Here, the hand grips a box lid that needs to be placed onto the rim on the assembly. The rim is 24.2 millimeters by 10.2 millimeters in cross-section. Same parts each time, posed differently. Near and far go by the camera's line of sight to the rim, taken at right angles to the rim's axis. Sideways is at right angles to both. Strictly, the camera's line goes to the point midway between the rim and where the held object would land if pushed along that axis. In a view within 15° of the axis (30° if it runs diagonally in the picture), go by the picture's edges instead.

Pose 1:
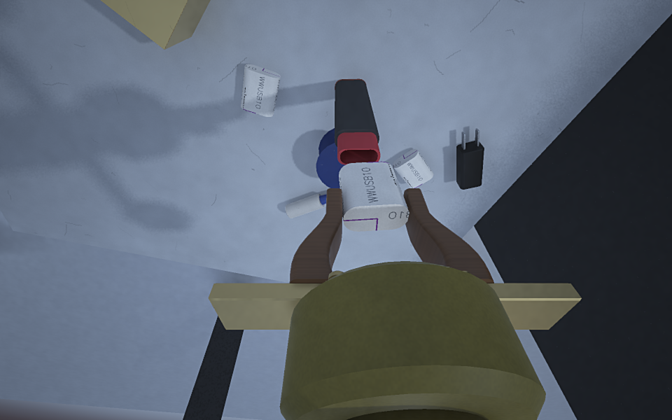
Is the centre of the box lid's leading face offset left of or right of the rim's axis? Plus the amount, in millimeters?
2.6 mm right
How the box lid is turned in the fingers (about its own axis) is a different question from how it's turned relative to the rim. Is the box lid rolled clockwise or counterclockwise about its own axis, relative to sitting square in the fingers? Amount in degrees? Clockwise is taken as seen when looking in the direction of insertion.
2 deg counterclockwise
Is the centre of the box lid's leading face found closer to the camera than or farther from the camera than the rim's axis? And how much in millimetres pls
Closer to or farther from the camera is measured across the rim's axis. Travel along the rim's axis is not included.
3.7 mm farther

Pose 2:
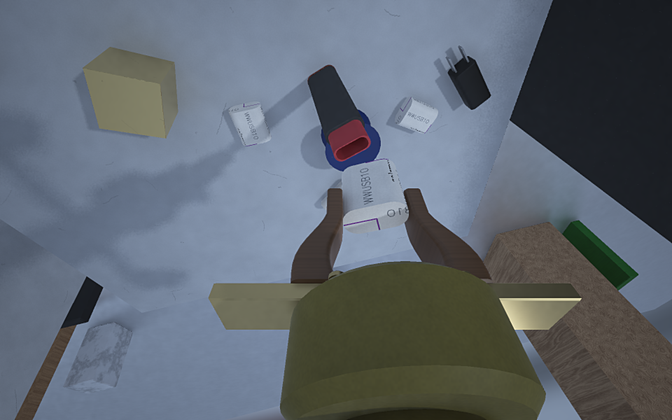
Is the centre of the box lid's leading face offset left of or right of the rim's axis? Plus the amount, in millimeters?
2.7 mm right
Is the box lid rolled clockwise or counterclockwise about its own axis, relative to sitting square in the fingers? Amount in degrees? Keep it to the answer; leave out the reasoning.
16 deg counterclockwise
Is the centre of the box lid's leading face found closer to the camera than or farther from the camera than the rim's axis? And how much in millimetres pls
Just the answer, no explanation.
1.3 mm closer
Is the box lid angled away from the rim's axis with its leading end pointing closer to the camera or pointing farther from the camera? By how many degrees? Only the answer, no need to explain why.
8 deg farther

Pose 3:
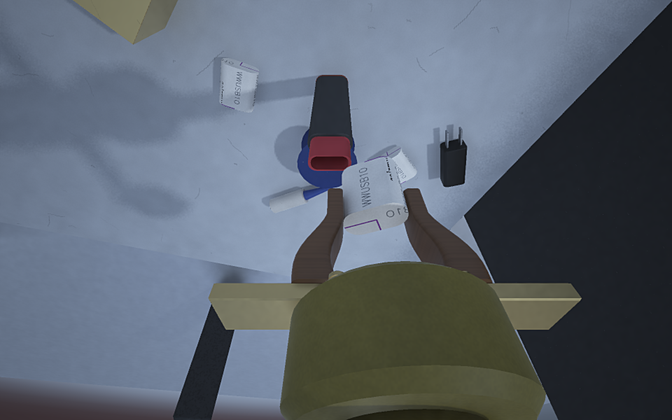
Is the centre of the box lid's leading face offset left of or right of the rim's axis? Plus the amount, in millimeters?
20.9 mm right
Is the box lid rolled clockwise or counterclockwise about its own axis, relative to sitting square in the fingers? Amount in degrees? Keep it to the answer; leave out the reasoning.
22 deg counterclockwise
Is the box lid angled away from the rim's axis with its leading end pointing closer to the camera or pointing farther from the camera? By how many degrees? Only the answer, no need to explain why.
0 deg

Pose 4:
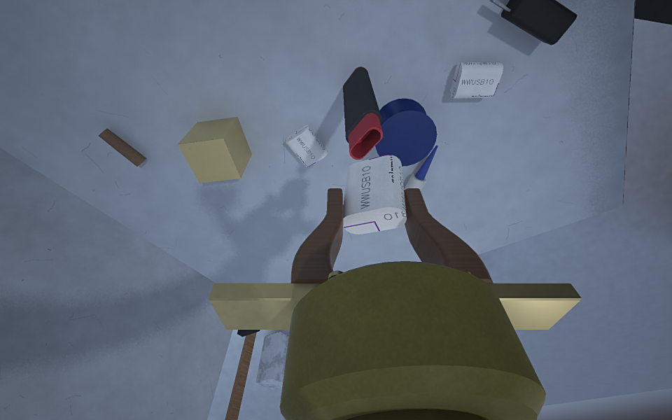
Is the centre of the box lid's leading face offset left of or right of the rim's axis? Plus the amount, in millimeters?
1.8 mm right
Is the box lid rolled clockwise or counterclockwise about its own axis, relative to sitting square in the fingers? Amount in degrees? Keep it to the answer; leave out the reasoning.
24 deg counterclockwise
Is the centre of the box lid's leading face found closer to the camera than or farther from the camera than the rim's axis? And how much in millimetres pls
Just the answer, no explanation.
1.9 mm farther
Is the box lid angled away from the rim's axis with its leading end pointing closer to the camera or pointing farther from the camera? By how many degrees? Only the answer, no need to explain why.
7 deg closer

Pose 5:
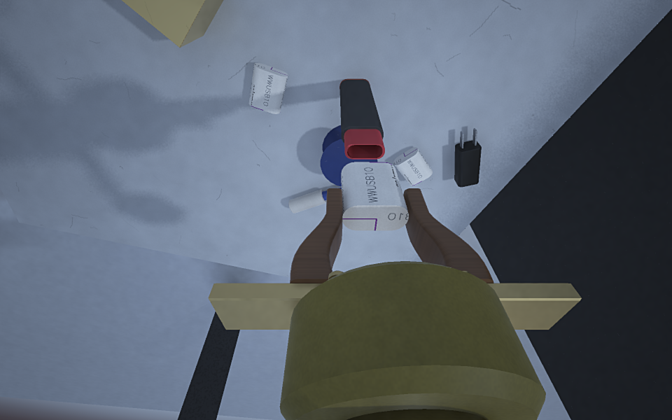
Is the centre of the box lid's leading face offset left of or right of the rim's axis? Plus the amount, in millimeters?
0.0 mm
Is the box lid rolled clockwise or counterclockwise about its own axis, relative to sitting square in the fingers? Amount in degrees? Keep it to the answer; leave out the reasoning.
0 deg
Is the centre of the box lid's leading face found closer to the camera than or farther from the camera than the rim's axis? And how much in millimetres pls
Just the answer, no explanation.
0.0 mm
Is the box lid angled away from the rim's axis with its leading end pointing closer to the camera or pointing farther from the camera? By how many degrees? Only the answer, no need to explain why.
0 deg

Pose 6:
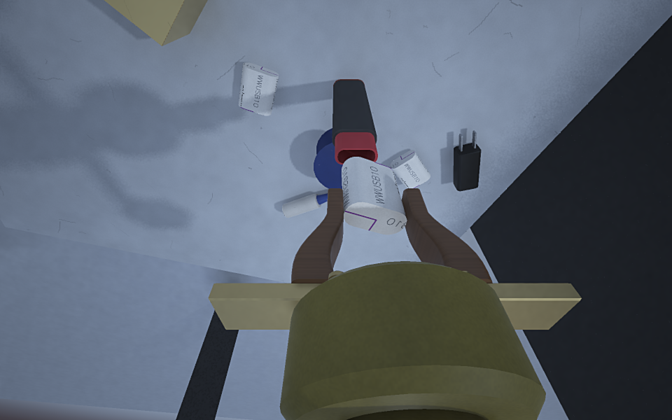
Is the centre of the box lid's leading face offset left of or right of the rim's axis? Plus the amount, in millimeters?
5.1 mm right
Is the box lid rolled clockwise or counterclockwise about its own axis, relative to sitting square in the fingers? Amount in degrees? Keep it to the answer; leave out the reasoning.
22 deg clockwise
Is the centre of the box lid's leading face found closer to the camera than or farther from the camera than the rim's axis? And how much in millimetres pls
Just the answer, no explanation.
3.4 mm farther
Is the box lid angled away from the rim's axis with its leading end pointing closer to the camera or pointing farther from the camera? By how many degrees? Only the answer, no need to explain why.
2 deg closer

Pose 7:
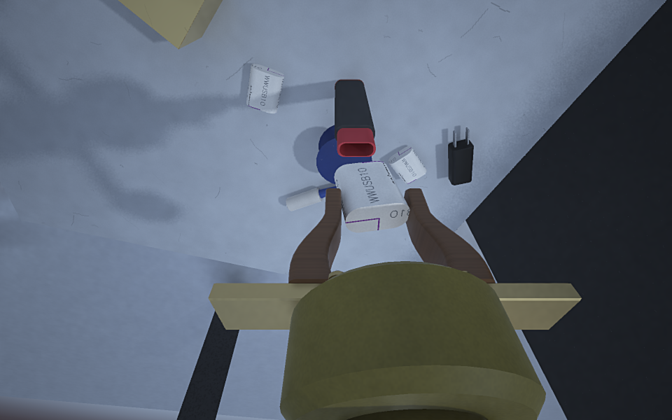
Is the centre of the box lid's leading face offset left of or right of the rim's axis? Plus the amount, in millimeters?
1.0 mm right
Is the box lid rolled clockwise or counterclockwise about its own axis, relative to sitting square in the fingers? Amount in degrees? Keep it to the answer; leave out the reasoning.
2 deg counterclockwise
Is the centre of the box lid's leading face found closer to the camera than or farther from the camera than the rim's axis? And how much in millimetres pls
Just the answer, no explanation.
2.0 mm closer

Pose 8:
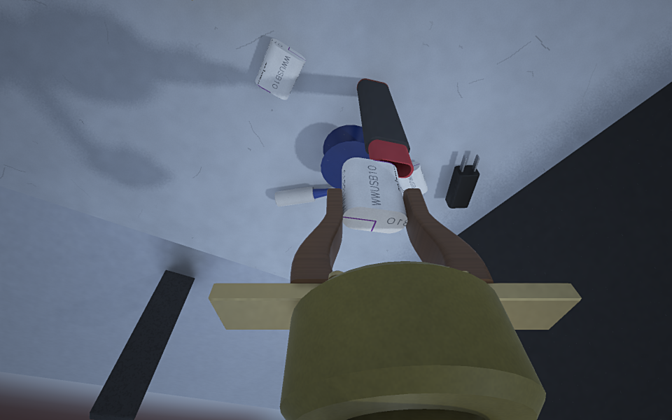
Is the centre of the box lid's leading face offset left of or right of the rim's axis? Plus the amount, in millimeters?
12.4 mm left
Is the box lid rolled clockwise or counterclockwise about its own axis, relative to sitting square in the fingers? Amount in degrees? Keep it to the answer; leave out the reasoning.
10 deg clockwise
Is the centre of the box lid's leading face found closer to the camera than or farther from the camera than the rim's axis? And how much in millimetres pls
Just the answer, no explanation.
6.6 mm closer
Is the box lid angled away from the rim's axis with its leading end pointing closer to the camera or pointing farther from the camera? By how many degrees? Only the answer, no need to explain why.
3 deg closer
